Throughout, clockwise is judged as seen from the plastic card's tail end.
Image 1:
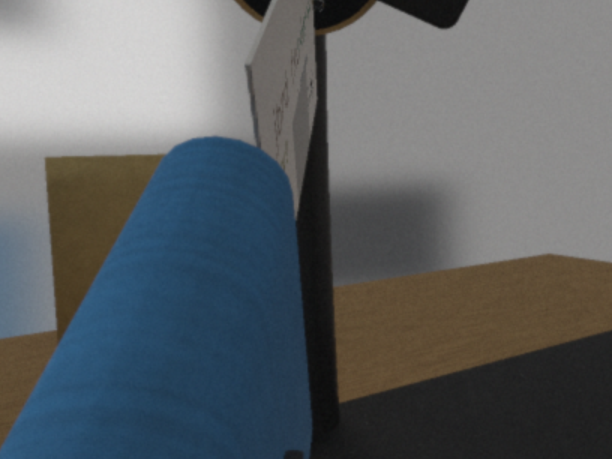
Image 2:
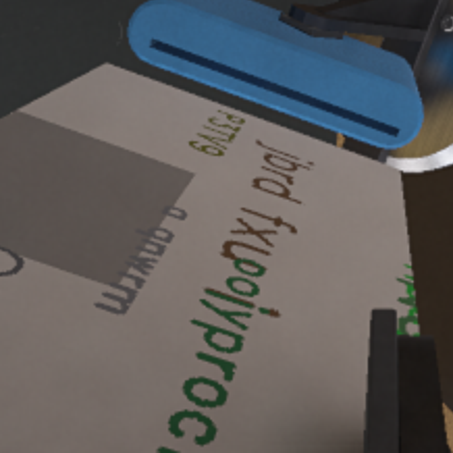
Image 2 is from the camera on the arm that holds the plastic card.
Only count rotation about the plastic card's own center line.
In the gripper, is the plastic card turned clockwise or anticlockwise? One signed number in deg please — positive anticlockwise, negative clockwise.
-18

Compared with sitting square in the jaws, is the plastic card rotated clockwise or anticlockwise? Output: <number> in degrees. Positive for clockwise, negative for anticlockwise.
18

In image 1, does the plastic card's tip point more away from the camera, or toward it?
toward
